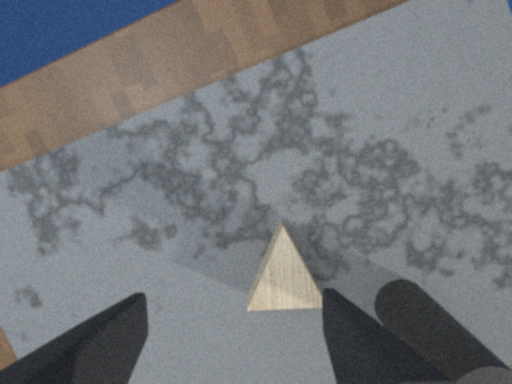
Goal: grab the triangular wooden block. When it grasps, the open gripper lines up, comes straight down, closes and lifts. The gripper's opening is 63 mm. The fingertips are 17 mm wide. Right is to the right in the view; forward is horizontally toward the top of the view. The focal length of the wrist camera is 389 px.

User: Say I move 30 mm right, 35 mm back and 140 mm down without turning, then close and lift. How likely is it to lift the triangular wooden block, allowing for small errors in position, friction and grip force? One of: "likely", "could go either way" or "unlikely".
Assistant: could go either way

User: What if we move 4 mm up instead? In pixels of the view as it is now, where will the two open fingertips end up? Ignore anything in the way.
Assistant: (144, 319) and (323, 315)

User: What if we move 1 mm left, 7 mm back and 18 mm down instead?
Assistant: (158, 310) and (312, 306)

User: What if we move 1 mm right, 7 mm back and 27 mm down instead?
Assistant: (169, 301) and (314, 297)

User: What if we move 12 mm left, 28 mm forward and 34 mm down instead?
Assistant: (138, 219) and (282, 215)

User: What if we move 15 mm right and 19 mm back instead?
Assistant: (191, 363) and (362, 360)

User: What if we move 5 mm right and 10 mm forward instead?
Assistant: (160, 288) and (336, 284)

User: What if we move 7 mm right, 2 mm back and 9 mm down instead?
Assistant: (171, 308) and (335, 304)
